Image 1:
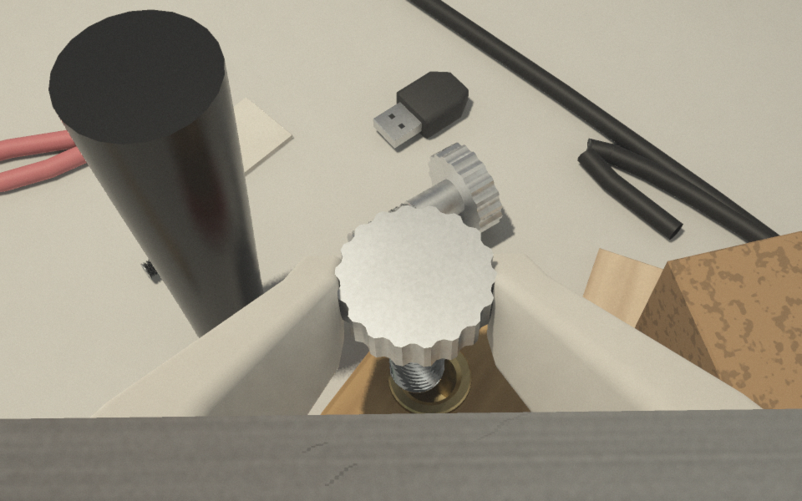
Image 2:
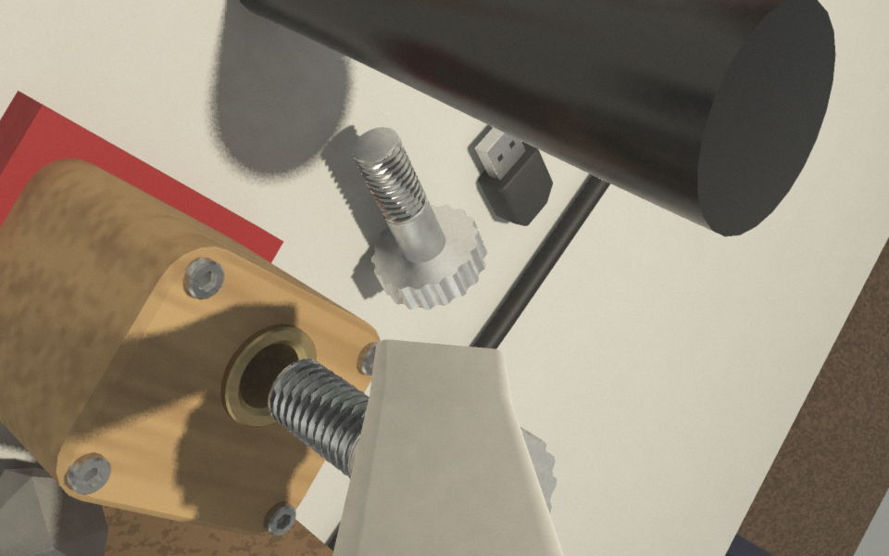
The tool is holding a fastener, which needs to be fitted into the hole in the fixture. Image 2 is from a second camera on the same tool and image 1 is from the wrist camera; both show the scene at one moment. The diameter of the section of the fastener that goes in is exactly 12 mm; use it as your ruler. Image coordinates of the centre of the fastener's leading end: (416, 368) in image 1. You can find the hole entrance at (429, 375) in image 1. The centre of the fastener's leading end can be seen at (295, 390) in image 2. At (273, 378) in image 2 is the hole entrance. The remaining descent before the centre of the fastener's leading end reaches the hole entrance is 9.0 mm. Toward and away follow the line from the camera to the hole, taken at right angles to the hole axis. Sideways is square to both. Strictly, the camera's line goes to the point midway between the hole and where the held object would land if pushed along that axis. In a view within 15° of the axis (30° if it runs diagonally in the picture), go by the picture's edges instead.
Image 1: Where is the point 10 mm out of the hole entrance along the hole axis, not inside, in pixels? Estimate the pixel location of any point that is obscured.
(430, 357)
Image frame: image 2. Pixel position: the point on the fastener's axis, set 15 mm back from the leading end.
(353, 432)
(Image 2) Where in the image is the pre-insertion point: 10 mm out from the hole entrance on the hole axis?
(309, 404)
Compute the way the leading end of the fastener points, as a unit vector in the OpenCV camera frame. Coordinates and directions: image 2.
[-0.68, -0.36, 0.63]
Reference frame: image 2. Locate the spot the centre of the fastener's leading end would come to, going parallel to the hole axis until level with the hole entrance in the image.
(264, 366)
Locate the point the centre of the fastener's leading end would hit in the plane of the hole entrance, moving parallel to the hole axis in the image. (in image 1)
(416, 384)
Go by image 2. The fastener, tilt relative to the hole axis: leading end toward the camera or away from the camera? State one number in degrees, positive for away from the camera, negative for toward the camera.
+1
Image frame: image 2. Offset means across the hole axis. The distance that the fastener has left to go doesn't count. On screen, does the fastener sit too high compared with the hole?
Yes
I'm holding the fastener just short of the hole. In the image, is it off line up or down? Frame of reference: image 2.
up
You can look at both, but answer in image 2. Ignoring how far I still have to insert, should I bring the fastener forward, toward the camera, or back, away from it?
I should bring it back.
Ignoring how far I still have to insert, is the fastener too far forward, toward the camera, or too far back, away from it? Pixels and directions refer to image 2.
It's too far forward.
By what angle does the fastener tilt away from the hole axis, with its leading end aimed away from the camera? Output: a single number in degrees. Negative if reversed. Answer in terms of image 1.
+1
